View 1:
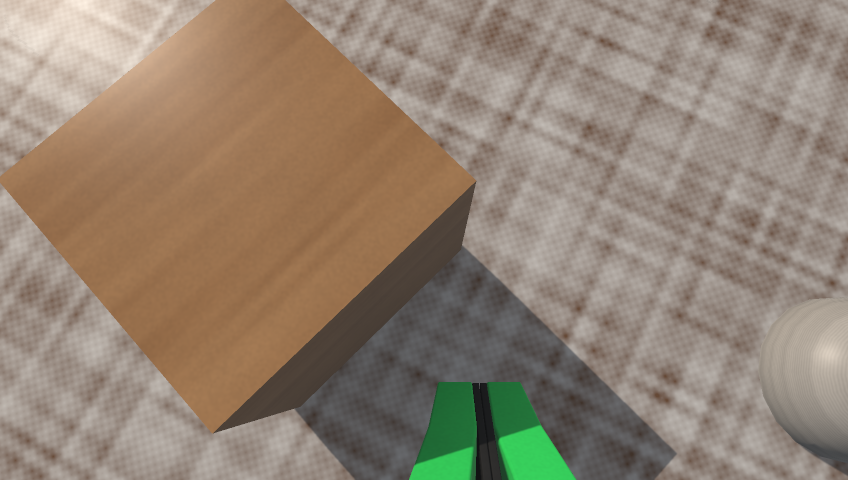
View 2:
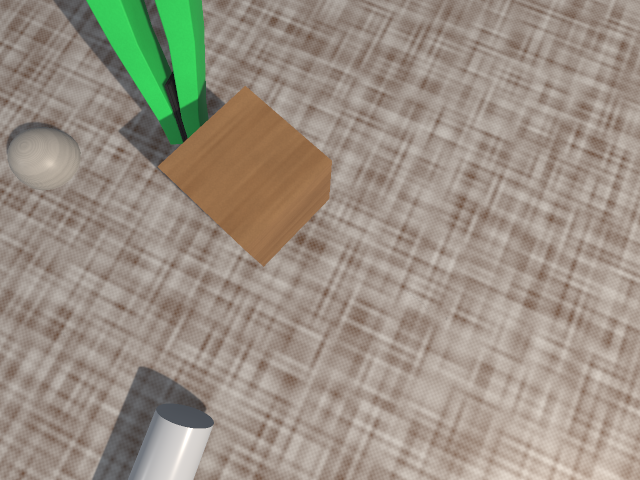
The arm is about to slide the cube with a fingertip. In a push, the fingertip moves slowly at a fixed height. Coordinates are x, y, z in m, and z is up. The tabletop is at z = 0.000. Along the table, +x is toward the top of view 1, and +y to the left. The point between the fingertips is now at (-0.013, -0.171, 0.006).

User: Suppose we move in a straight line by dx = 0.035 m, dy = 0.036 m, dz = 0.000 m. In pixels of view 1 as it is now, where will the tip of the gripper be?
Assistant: (329, 274)

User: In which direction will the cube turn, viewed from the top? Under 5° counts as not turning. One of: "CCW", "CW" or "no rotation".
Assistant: no rotation
